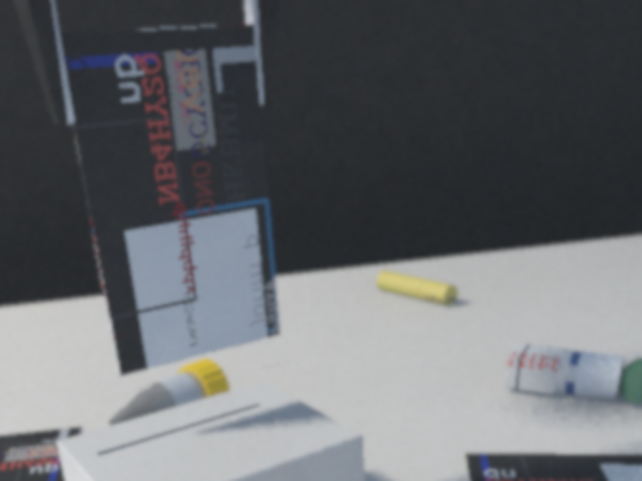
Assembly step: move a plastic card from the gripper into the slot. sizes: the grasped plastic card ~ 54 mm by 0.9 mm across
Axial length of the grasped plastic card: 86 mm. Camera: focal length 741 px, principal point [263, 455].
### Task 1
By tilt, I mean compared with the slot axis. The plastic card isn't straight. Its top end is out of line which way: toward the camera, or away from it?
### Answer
away
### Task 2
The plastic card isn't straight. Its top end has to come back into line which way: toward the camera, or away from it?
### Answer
toward
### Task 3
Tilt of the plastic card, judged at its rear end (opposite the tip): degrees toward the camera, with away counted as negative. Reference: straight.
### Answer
-2°
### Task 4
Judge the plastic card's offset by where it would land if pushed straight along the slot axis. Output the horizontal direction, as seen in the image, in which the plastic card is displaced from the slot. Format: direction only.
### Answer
right
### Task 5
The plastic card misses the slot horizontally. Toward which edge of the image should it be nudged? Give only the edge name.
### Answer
left
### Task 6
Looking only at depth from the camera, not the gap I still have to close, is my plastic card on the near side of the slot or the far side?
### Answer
It's on the far side.
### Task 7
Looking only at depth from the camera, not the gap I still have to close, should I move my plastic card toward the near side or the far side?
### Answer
Toward the near side.
